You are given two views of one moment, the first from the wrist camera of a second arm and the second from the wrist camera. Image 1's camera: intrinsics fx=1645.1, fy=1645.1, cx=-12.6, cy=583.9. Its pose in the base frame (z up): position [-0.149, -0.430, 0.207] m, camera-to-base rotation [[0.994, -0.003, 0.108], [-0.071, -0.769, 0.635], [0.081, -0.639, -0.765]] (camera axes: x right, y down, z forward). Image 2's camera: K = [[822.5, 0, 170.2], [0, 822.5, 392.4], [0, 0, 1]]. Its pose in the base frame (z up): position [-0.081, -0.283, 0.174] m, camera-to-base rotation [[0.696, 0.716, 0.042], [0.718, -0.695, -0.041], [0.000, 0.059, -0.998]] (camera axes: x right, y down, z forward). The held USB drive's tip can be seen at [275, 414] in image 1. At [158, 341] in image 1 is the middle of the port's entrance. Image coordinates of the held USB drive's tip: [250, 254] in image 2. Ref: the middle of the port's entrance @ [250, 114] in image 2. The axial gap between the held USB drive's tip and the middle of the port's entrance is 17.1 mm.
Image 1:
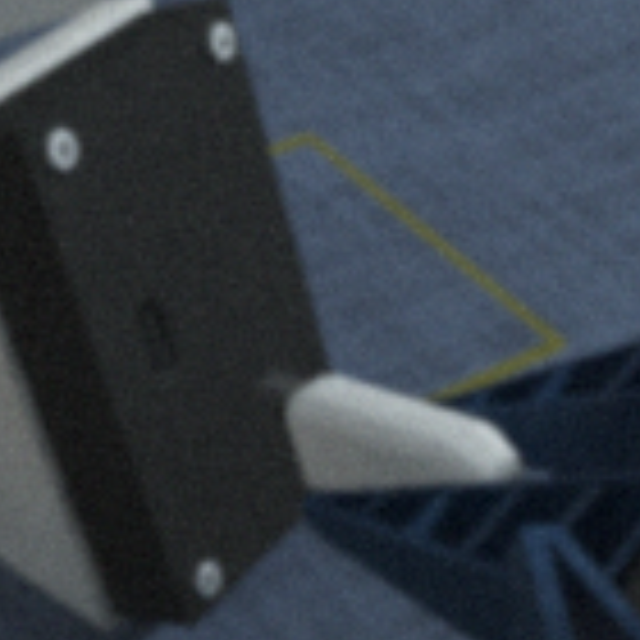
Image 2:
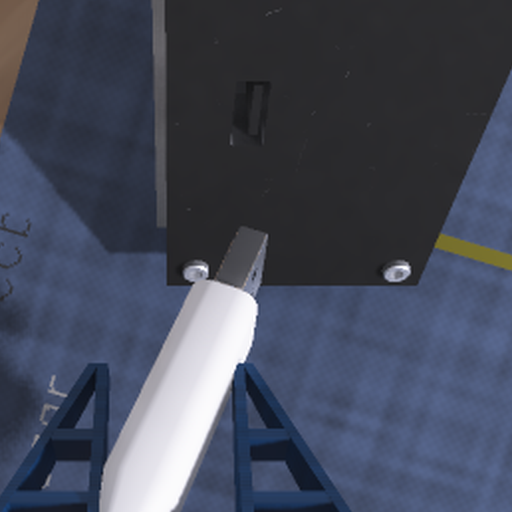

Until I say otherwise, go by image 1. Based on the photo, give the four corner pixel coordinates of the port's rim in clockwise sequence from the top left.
[135, 310], [156, 294], [181, 370], [161, 387]
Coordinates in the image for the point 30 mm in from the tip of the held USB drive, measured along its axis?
[404, 462]
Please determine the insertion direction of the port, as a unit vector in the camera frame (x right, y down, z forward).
[-0.69, -0.11, 0.72]
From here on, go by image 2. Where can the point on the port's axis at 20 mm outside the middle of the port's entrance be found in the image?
[256, 216]
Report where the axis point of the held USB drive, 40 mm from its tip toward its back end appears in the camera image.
[150, 475]
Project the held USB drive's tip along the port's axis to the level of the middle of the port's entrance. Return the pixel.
[245, 172]
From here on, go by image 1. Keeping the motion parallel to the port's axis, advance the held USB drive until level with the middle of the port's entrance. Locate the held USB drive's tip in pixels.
[183, 411]
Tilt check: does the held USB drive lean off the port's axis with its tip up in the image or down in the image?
Up
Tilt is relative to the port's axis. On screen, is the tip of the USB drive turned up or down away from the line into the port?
up
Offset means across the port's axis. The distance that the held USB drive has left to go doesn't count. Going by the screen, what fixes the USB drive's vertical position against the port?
Bring it higher
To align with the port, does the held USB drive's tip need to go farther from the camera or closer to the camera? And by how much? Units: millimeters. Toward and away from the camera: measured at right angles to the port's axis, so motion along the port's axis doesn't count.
Closer, 6.2 mm
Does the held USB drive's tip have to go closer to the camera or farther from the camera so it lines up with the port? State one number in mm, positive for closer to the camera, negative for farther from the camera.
+6.2
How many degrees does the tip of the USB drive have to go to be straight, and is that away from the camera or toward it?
19.8°, toward the camera
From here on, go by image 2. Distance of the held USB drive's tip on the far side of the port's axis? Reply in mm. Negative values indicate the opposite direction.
+11.9
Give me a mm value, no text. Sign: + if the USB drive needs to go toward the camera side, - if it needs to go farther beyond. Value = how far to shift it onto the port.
11.9
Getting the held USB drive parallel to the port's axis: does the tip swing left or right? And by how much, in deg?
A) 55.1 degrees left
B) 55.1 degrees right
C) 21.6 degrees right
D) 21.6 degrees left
D
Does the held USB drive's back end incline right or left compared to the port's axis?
Left
